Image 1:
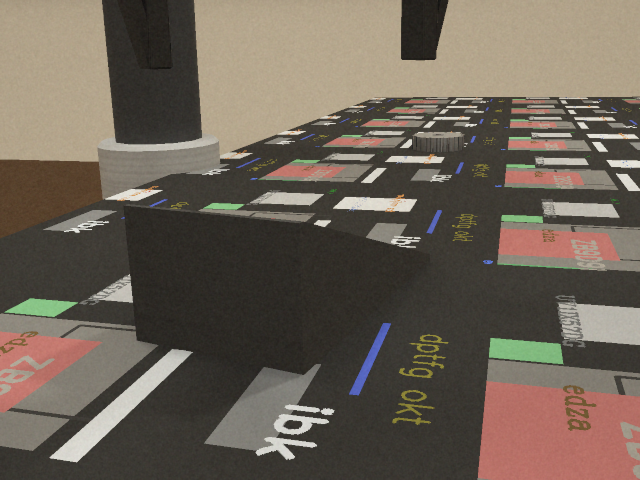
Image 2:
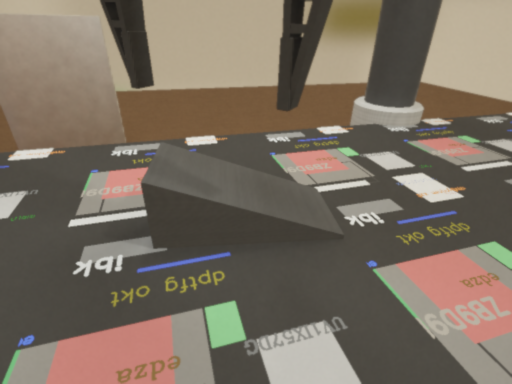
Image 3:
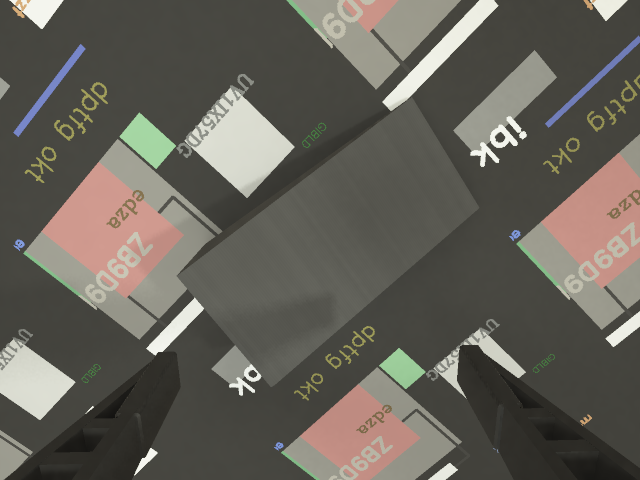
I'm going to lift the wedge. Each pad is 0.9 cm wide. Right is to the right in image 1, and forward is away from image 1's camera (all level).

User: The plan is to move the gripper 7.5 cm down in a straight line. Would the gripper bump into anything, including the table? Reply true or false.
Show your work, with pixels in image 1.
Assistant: Path of the gripper's tip: [300, 63] to [306, 308]
Height above the table: 7.9 cm to 0.5 cm
After 3.9 cm, a finger hits the wedge at [153, 210].
Answer: true
